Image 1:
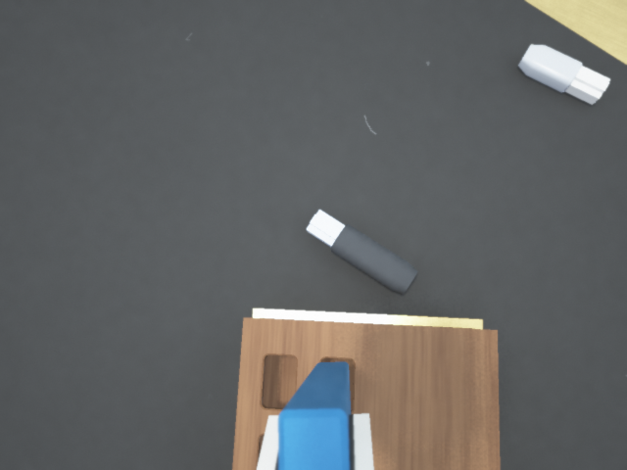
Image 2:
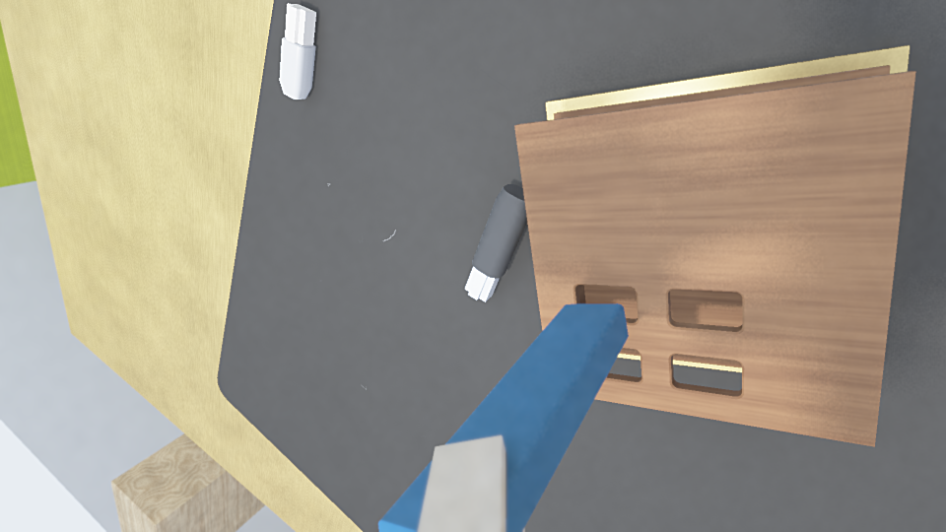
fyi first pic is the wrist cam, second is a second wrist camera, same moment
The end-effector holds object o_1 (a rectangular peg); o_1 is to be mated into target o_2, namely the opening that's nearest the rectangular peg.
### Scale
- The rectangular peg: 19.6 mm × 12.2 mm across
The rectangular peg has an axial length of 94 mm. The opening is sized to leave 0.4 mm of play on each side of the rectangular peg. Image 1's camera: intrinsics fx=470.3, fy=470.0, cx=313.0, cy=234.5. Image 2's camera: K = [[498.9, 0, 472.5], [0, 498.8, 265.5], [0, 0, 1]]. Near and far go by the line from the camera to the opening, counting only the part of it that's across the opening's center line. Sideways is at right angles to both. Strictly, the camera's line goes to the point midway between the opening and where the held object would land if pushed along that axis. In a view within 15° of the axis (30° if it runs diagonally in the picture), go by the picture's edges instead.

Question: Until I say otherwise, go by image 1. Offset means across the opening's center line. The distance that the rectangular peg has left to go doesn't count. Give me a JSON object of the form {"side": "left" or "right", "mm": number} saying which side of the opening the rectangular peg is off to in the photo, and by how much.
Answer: {"side": "left", "mm": 0.8}
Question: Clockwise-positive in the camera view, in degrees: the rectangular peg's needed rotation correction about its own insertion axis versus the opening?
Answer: 5°
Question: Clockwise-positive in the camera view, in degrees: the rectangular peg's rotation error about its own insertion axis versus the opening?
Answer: -5°
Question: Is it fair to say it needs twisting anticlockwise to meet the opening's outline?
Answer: No
